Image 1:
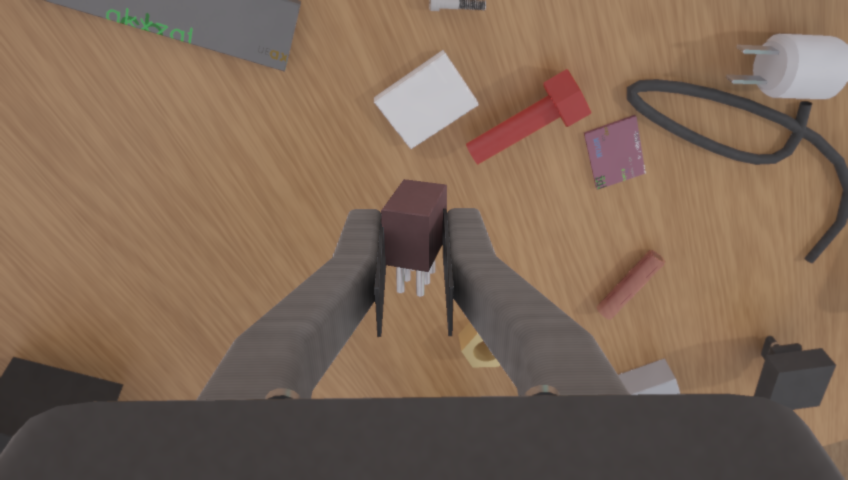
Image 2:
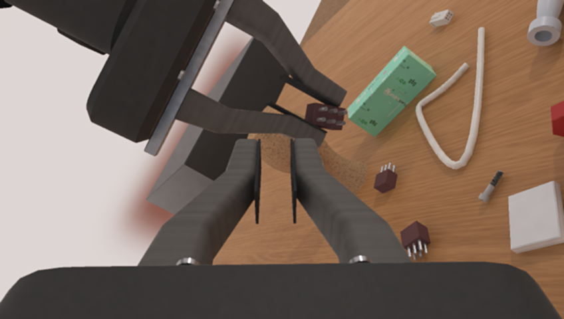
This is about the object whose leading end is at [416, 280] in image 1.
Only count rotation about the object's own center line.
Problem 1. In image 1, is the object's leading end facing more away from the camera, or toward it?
away

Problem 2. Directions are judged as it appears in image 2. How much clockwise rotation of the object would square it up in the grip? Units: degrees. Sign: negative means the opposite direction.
+17

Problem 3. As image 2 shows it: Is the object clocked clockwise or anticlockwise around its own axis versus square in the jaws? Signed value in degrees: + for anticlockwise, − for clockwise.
+17

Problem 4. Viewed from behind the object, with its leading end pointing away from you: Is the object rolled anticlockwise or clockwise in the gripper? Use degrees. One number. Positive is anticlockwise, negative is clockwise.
-17
